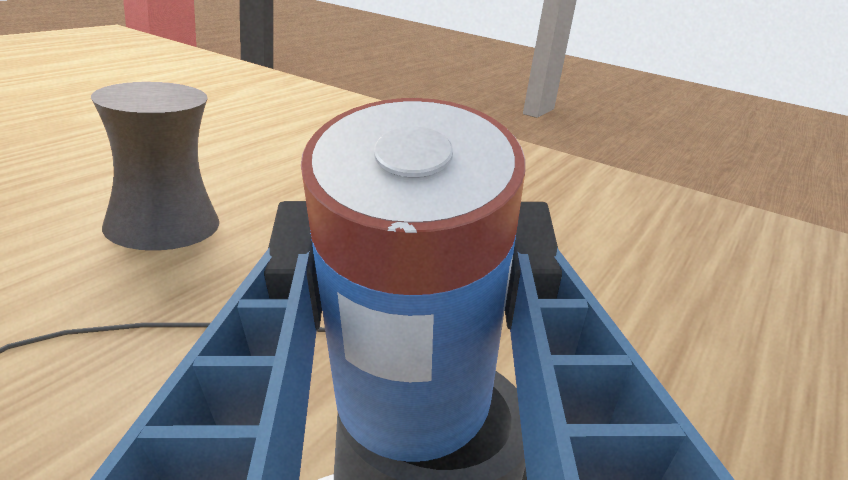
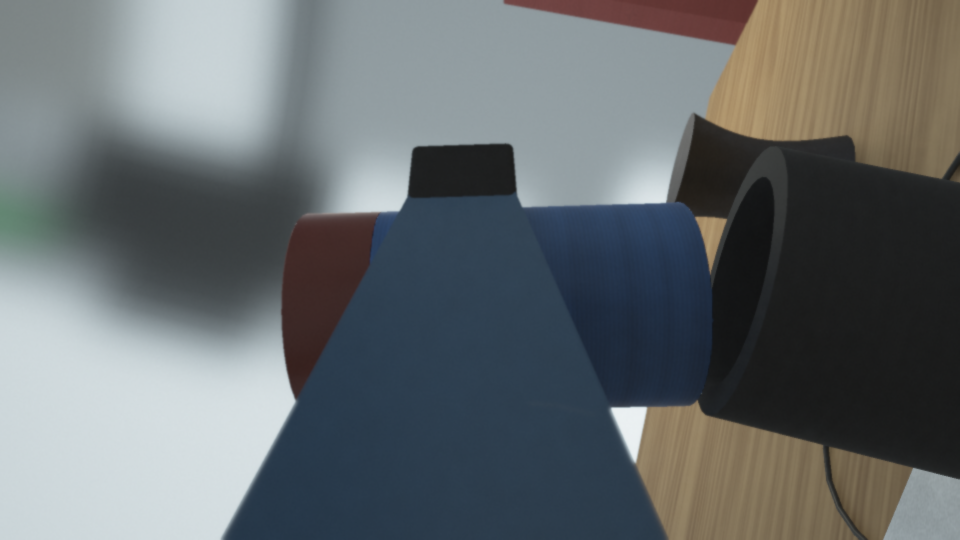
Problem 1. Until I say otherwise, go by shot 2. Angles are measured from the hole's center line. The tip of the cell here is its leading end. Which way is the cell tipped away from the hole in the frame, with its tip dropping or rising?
rising

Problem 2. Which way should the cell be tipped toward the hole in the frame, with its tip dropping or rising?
dropping

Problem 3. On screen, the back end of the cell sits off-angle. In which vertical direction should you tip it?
Up

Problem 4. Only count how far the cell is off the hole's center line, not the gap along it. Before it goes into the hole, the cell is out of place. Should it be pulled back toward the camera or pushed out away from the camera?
Pulled back

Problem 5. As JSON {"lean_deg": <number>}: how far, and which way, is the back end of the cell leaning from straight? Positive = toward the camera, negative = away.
{"lean_deg": 7.7}

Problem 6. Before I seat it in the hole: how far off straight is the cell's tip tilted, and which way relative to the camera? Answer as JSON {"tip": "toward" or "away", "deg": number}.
{"tip": "away", "deg": 7.7}

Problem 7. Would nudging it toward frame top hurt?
No
